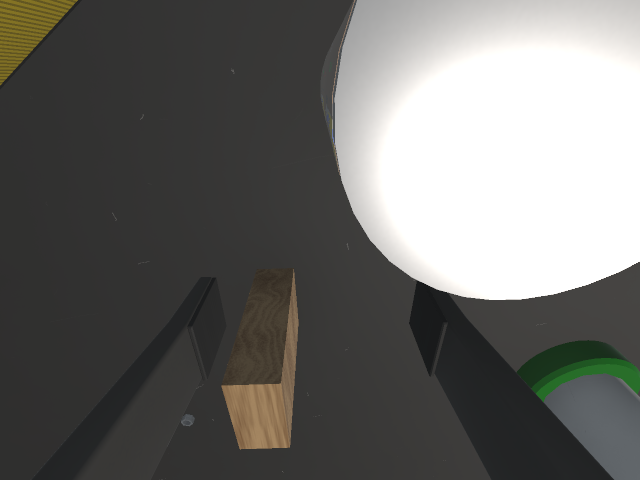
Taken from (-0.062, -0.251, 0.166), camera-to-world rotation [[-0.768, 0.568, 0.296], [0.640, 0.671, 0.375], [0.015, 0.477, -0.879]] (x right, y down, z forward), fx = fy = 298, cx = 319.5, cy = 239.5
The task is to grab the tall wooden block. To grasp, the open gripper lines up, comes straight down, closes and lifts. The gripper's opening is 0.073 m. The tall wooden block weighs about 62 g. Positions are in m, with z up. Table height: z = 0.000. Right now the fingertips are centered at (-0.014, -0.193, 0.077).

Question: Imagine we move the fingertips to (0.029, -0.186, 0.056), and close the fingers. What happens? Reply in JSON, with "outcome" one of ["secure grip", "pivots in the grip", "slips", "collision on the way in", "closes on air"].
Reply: {"outcome": "secure grip"}

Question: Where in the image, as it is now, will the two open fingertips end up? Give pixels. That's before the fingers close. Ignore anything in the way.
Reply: (186, 327) and (333, 325)

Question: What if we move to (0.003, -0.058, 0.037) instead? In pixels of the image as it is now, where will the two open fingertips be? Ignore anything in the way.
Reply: (372, 393) and (477, 391)

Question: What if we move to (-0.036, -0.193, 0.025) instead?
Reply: (278, 213) and (420, 212)
